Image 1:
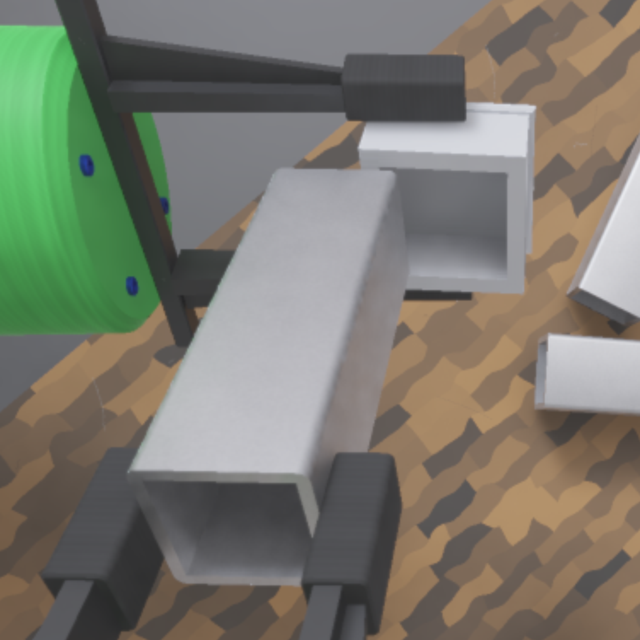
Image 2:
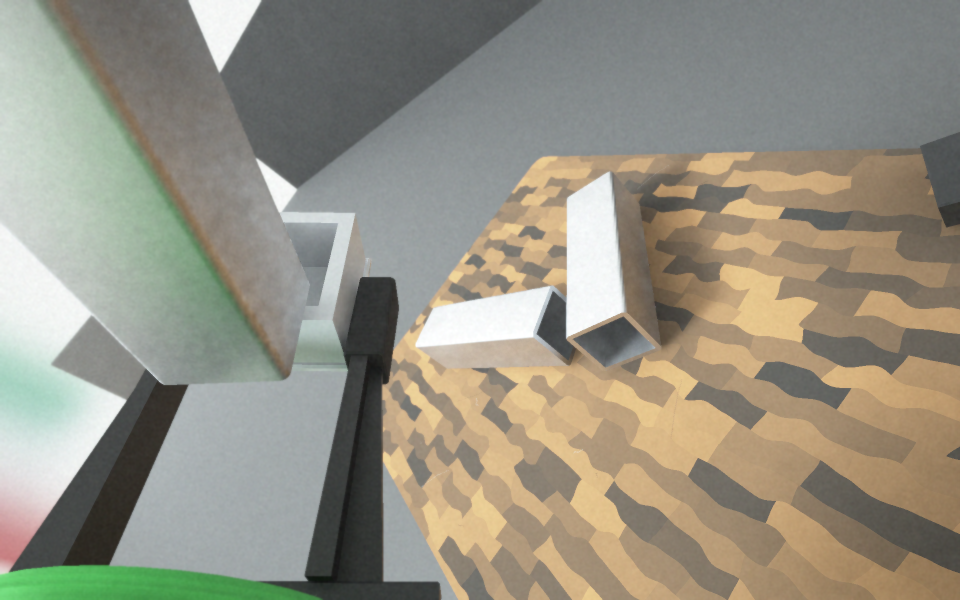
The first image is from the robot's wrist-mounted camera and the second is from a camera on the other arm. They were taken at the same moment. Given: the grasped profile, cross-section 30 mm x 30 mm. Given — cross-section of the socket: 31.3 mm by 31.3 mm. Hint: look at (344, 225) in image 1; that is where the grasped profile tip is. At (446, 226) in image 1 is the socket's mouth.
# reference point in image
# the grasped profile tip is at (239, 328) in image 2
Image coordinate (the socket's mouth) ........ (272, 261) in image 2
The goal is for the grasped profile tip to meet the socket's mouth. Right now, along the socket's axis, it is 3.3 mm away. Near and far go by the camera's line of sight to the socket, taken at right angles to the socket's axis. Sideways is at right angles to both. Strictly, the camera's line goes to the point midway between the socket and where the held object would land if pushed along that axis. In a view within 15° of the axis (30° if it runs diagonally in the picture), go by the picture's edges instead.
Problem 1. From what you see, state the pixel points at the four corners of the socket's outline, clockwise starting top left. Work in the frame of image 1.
(378, 166), (507, 172), (507, 279), (391, 274)
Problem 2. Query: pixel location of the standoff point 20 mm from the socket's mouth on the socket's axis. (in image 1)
(438, 272)
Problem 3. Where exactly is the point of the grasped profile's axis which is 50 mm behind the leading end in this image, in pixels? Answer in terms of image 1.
(302, 348)
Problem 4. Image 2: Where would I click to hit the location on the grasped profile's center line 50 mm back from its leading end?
(129, 161)
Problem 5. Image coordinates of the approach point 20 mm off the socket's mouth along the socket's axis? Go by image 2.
(249, 207)
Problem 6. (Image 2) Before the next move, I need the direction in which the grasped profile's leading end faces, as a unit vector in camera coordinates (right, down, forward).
[0.02, 0.62, 0.79]
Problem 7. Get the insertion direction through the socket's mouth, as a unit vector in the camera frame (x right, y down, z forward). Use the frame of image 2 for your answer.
[-0.02, 0.62, 0.78]
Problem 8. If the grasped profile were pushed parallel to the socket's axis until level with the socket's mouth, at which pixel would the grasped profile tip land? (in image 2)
(244, 336)
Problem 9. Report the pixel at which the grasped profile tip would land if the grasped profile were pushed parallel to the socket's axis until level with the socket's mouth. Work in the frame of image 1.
(346, 218)
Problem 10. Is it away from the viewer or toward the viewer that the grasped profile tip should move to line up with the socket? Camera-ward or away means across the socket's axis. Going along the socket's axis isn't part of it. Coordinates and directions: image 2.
Away
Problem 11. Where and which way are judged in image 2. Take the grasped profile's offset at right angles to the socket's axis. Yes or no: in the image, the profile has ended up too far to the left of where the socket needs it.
Yes
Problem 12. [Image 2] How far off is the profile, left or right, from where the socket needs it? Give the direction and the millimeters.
14.6 mm left
